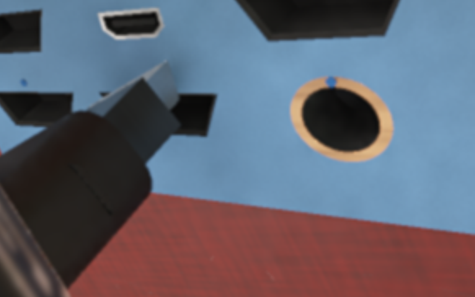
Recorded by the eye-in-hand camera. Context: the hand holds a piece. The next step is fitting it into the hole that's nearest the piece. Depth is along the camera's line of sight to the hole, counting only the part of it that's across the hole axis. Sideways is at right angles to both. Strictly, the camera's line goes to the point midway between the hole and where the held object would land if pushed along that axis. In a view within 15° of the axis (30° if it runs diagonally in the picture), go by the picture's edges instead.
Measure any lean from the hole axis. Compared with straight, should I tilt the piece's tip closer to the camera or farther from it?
Farther from the camera.

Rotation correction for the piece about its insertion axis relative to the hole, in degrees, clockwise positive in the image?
+24

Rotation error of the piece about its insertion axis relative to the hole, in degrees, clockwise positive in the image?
-24

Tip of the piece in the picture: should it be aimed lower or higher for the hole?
lower

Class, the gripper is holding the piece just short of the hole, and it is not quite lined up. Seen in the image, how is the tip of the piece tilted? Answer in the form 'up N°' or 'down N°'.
up 2°

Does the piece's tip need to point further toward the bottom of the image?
Yes

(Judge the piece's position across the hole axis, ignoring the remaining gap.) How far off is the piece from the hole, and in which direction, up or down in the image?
5.9 mm up

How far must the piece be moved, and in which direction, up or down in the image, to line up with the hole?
5.9 mm down
